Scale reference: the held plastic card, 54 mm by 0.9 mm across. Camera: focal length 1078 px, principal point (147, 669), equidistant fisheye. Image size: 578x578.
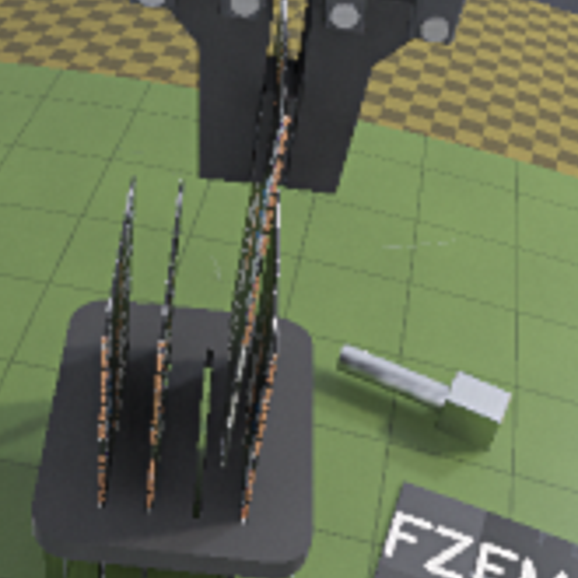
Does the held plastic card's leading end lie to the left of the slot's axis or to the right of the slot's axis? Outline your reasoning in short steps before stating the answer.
Bottom at (228, 382), slot at (203, 427)
Gap along the axis ≈ 13.1 mm
Pushed straight in, it lands at (222, 420)
Its miss has a component of 17.8 px to the right
Scale that way ≈ 4.19 px/mm
Offset = 17.8 / 4.19 = 4.2 mm
Final answer: Right
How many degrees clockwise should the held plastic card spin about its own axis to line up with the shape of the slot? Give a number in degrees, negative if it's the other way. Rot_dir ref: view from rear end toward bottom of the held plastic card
0
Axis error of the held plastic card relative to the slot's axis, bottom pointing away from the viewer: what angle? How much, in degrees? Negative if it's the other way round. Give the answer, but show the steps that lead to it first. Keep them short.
Bottom at (228, 382)
50 mm back along its center line: (259, 205)
If it were straight, that would be at (253, 209)
The difference has a component of 4.7 px away from the viewer
At about 2.85 px/mm, that's 4.7 / 2.85 = 1.6 mm
Its rear end leans asin(1.6 / 50) = 2° that way, so its bottom points toward the viewer
Final answer: -2
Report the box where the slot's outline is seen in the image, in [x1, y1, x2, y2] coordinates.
[192, 350, 213, 516]
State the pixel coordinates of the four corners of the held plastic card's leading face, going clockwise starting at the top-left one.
(230, 312), (234, 313), (225, 464), (221, 463)
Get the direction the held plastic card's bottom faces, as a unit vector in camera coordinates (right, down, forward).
[-0.07, 0.52, 0.85]
